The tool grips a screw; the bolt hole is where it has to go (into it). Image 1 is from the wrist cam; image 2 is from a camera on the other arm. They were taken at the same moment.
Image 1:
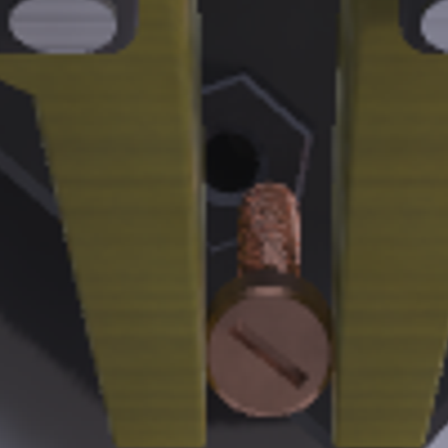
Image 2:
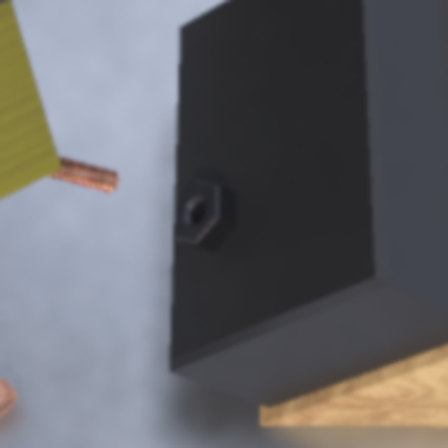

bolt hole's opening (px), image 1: (227, 164)
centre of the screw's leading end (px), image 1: (268, 210)
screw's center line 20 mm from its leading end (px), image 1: (268, 299)
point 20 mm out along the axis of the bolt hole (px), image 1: (192, 205)
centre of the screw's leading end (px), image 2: (112, 181)
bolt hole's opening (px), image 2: (195, 211)
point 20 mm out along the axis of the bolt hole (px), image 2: (110, 172)
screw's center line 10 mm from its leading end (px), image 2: (65, 169)
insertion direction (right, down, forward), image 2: [0.71, 0.38, 0.60]
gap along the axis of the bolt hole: 22.3 mm
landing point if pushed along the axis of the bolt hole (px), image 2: (208, 224)
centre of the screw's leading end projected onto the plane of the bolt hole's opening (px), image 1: (300, 164)
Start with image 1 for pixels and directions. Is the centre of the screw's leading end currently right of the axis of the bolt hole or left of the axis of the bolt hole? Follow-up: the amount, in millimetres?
5.3 mm right
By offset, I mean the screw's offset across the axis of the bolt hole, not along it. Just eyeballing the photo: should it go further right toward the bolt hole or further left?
It should go further left.
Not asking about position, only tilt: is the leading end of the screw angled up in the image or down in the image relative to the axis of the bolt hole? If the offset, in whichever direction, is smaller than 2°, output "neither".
up
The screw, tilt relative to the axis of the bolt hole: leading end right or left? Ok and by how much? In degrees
6° left
